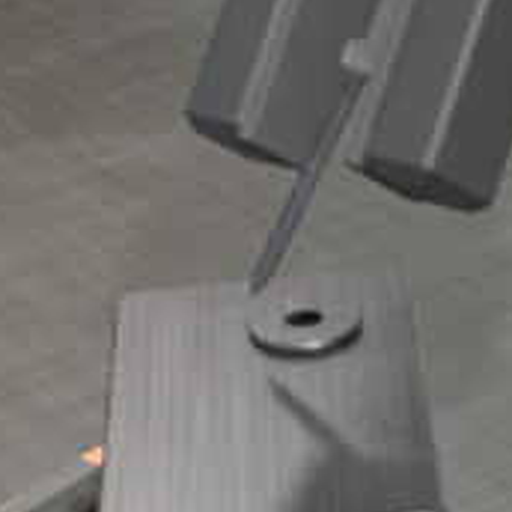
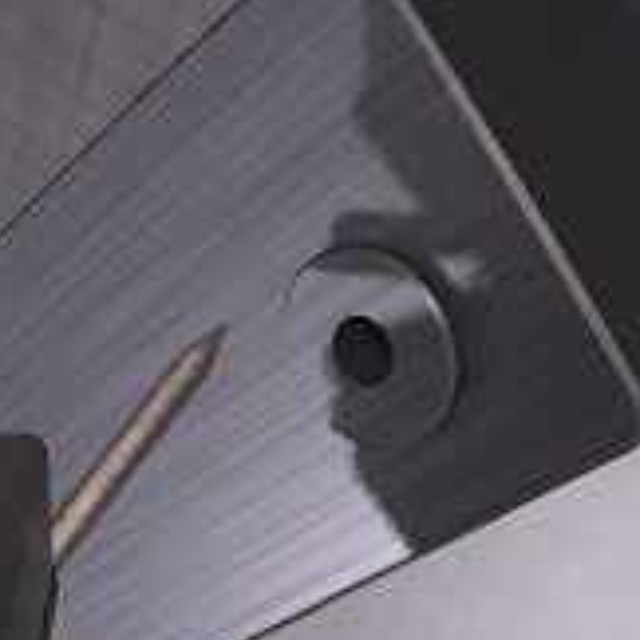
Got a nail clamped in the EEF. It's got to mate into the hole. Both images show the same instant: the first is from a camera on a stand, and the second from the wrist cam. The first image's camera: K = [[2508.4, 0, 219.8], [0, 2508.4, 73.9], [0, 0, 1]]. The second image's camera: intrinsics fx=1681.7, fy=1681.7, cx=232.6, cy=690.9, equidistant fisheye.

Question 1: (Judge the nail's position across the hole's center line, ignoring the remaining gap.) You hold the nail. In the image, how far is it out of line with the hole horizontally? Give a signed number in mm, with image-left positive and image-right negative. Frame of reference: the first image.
+7.0 mm

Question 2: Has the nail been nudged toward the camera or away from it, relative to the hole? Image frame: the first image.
Toward it

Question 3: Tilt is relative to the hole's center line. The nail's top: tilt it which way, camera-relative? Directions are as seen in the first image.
Away from the camera.

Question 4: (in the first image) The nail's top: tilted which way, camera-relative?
Toward the camera.

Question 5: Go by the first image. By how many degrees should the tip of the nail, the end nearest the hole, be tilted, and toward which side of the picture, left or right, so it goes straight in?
22° to the right
